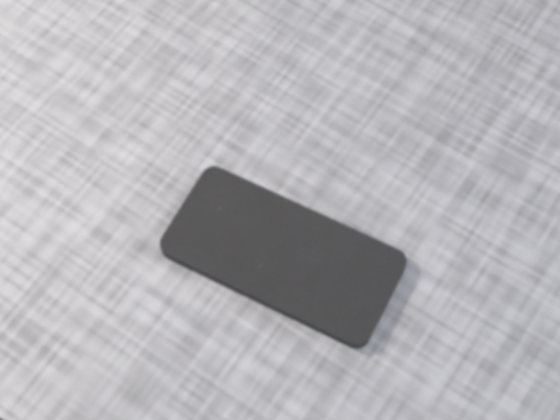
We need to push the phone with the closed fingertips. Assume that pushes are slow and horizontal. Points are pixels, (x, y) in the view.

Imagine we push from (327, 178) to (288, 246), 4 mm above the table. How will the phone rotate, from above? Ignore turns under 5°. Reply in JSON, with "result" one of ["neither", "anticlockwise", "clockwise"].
{"result": "neither"}
